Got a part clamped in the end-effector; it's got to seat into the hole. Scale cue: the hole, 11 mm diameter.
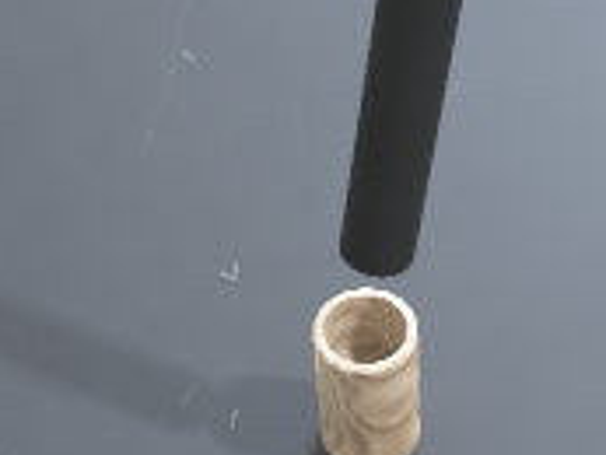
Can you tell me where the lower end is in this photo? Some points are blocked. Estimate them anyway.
[377, 250]
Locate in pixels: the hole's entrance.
[365, 329]
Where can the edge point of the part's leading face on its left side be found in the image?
[339, 247]
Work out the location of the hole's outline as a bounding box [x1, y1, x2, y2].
[322, 294, 408, 364]
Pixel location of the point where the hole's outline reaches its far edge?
[363, 294]
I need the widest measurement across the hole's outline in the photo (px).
86 px
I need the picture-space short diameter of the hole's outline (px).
69 px
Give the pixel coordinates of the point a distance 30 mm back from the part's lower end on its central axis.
[409, 57]
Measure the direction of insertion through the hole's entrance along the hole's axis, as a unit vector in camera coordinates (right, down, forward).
[-0.03, 0.49, 0.87]
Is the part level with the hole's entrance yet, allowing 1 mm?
no
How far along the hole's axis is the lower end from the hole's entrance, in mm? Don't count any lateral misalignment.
16.4 mm
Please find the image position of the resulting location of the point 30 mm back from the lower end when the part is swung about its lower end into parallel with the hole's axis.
[369, 82]
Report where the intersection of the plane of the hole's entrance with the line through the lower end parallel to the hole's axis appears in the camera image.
[380, 329]
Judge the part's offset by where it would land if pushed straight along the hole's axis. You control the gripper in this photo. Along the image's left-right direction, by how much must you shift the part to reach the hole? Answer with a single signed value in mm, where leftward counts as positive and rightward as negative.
+1.9 mm
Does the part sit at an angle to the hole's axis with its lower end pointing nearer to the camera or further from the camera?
nearer
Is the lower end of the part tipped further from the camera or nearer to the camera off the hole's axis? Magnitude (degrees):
nearer, 7.8°
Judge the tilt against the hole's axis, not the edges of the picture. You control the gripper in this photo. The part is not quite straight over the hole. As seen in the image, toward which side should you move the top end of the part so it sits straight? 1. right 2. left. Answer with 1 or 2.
2
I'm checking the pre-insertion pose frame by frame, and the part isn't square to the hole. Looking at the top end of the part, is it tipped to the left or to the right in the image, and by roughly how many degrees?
To the right, about 8.8°
